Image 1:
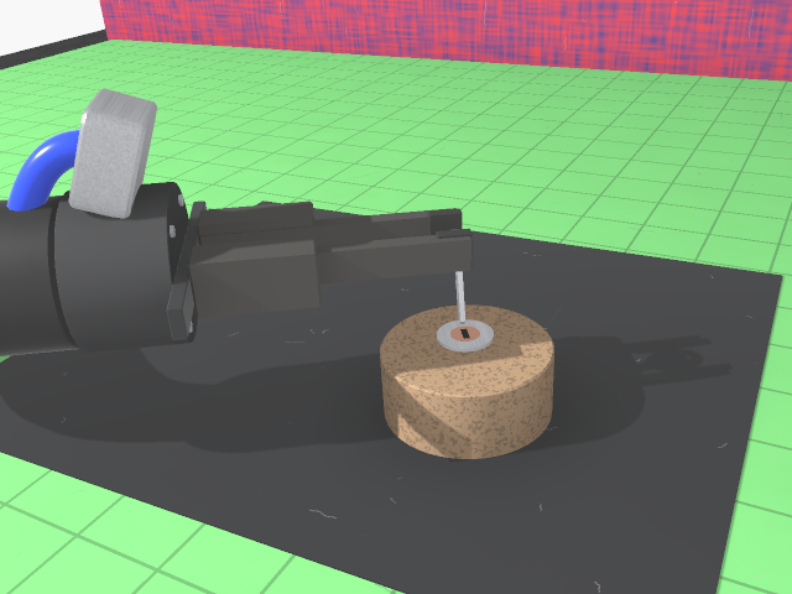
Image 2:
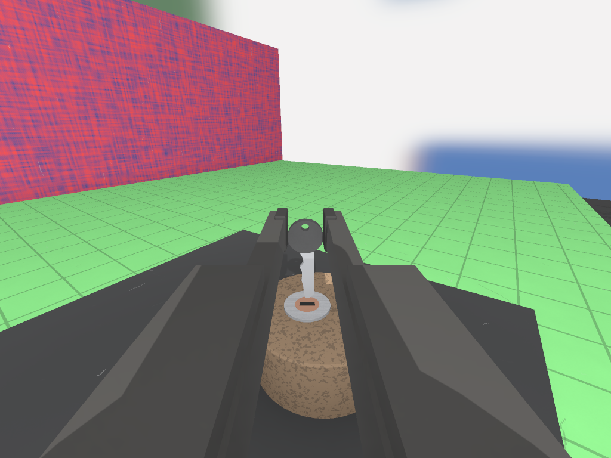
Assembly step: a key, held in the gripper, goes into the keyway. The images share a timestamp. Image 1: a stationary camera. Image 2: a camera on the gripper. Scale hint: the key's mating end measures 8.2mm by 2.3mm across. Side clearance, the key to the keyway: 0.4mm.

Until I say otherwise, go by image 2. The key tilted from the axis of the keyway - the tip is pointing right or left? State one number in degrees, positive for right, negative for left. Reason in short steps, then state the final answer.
Tip at x=307, y=296
30 mm back along its center line: x=305, y=249
If it were straight, that would be at x=307, y=248
The difference has a component of 1.1 px left
At about 1.91 px/mm, that's 1.1 / 1.91 = 0.6 mm
Its top leans asin(0.6 / 30) = 1° that way, so its tip points right
Answer: 1

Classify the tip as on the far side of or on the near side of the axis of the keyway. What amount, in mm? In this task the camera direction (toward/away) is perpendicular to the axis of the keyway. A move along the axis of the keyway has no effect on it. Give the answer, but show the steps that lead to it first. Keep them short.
Image 2: tip at x=307, y=296, keyway at x=307, y=304
Image 1: tip at x=461, y=323, keyway at x=465, y=333
Let g be the gap along the axis, d the offset away from image 2's camera, and s the offset to the right in image 2
s ≈ 0.1 mm
In image 2 it looks 4.0 mm out along the axis: 0.8 g + 0.6 d = 4.0
In image 1 it looks -1.5 mm across the axis (right is positive): 0.98 d + 0.18 s = -1.5
Solving: g = 6.2 mm, d = -1.5 mm
Answer: 1.5 mm to the near side

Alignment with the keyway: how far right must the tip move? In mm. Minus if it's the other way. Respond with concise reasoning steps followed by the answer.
Tip at x=307, y=296, keyway at x=307, y=304
Gap along the axis ≈ 6.1 mm
Pushed straight in, it lands at x=307, y=305
Its miss has a component of 0.2 px right
Scale that way ≈ 1.73 px/mm
Offset = 0.2 / 1.73 = 0.1 mm
Answer: -0.1

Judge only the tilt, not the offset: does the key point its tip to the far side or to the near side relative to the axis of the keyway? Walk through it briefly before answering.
If it were straight, the key would be seen about 54° from end-on
It's seen about 52° from end-on
Its top leans 54 - 52 = 2° to the near side, so its tip points to the far side
Answer: Far side
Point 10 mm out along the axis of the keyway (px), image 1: x=464, y=315
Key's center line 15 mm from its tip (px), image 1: x=460, y=294
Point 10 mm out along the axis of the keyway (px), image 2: x=307, y=289
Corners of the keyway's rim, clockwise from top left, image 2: x=299, y=302, x=314, y=302, x=314, y=305, x=299, y=305
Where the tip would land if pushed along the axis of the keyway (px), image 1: x=462, y=334

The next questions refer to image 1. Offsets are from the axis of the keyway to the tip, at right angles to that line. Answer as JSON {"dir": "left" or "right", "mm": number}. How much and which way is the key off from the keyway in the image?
{"dir": "left", "mm": 1.5}

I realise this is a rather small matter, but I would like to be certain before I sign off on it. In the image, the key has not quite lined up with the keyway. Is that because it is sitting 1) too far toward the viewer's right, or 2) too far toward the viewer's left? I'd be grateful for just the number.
2
